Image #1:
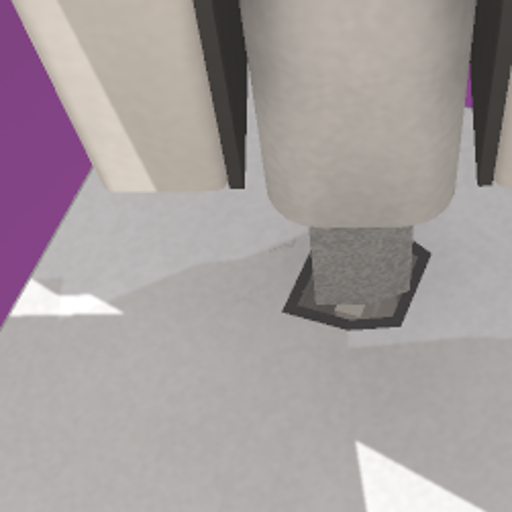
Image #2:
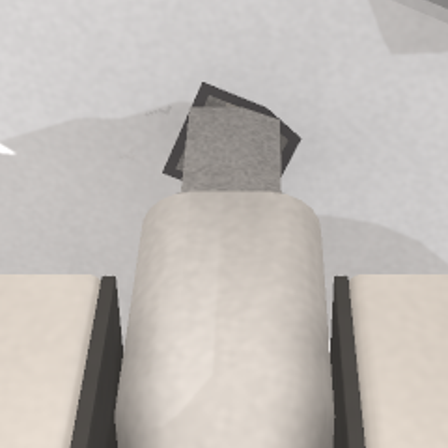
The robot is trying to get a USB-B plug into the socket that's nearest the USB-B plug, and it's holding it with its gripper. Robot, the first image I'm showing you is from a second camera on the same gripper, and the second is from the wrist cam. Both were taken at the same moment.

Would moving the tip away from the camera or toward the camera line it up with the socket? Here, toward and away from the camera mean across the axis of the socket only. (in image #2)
away
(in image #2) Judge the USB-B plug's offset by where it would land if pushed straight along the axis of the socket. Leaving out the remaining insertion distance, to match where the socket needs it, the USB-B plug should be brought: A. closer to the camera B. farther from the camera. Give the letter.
B
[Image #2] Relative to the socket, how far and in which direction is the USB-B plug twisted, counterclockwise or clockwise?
It's twisted 22° counterclockwise.
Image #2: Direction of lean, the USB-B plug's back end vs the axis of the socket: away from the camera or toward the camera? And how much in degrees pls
away, 1°
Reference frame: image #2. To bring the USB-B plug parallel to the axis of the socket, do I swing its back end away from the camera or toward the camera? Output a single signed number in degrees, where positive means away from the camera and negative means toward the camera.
-1
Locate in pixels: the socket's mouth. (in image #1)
[360, 274]
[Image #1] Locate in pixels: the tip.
[362, 261]
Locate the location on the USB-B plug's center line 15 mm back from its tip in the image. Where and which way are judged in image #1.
[360, 138]
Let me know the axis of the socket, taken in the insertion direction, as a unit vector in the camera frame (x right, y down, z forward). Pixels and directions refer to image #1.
[0.10, 0.39, 0.91]
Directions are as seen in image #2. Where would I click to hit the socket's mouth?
[233, 149]
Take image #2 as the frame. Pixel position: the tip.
[235, 145]
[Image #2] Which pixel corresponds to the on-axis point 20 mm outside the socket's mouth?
[195, 317]
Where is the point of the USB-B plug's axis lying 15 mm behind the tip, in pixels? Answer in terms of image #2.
[230, 272]
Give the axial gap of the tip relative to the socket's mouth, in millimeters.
0.6 mm
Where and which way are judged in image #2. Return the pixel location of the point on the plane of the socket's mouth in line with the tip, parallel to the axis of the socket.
[236, 141]
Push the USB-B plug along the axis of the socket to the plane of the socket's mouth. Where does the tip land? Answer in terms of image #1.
[363, 266]
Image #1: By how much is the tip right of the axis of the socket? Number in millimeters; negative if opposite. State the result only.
0.3
